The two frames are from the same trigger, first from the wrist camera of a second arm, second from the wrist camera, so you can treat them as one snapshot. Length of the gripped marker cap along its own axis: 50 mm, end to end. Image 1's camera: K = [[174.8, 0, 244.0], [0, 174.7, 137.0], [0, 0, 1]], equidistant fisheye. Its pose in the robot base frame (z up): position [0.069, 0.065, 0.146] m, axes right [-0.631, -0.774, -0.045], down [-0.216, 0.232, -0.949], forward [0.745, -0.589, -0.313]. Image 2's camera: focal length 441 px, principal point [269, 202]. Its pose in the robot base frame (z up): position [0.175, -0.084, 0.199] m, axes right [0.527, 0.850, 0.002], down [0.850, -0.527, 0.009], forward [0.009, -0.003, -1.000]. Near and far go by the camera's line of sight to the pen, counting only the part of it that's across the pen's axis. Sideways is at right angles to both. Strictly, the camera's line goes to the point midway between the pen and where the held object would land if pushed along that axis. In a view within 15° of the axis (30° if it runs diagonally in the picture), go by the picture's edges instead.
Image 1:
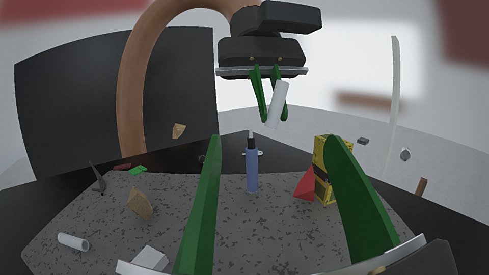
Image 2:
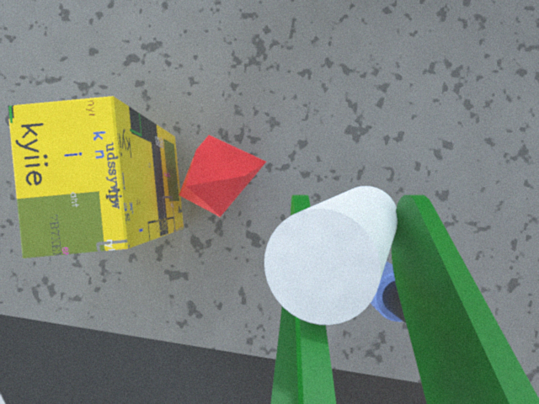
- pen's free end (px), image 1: [250, 130]
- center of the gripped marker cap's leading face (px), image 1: [270, 127]
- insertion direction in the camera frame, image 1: [0.05, 0.95, 0.31]
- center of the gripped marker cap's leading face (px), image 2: [365, 217]
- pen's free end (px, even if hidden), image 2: [426, 317]
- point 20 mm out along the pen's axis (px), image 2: [461, 344]
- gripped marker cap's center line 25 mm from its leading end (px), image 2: [349, 234]
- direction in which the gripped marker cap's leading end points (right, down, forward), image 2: [0.32, -0.09, 0.94]
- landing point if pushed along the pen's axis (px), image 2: [357, 215]
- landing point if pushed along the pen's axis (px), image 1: [270, 135]
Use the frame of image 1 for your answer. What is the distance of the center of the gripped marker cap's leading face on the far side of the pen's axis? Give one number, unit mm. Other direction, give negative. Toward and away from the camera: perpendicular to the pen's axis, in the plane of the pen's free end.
-21.4
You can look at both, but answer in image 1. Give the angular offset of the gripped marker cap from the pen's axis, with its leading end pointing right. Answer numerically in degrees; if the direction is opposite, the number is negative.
-17
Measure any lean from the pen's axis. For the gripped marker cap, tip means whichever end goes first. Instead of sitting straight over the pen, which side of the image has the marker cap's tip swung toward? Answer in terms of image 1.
Left
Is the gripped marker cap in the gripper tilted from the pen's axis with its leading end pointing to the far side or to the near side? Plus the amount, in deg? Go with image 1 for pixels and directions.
9° to the near side
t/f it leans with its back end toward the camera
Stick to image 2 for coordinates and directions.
true
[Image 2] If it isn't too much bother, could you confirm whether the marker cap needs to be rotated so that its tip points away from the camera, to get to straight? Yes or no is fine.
No
